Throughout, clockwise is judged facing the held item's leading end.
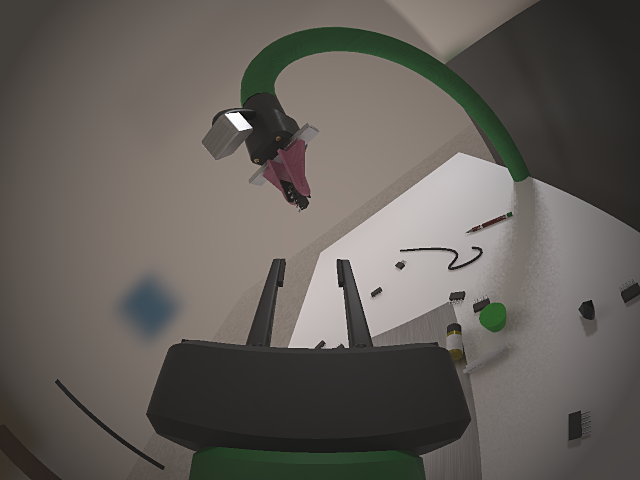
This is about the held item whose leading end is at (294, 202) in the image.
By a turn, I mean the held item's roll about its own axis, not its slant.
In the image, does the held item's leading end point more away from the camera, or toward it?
toward
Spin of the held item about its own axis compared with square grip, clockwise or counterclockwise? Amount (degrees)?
clockwise, 15°
